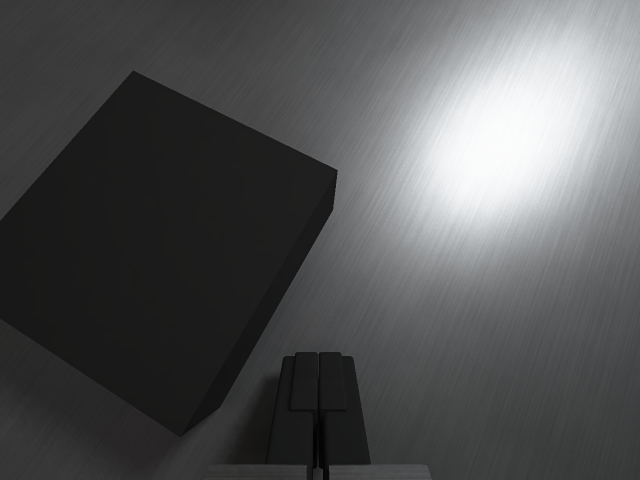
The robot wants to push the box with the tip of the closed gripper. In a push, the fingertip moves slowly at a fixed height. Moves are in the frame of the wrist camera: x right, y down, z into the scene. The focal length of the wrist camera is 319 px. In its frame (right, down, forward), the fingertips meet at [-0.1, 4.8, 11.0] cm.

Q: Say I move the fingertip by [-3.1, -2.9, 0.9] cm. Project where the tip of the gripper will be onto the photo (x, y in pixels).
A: [234, 289]

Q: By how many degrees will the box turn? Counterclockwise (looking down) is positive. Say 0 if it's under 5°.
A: 0
